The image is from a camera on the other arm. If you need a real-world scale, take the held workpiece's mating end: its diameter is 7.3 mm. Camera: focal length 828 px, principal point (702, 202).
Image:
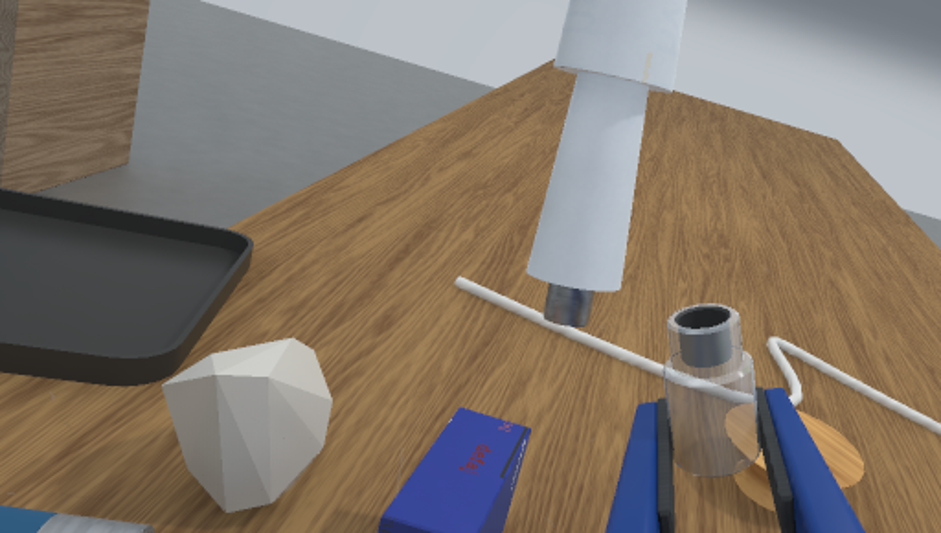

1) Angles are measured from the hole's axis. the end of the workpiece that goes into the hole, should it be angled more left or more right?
right

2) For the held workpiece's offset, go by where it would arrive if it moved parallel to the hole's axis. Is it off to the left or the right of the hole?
left

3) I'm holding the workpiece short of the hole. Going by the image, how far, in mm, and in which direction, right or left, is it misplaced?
21.0 mm, left

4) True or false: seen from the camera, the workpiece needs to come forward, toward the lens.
True

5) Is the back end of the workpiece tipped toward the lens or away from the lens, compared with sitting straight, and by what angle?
Away from the lens, 10°

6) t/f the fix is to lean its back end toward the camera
true

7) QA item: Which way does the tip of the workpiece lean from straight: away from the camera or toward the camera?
The tip leans 10° toward the camera.
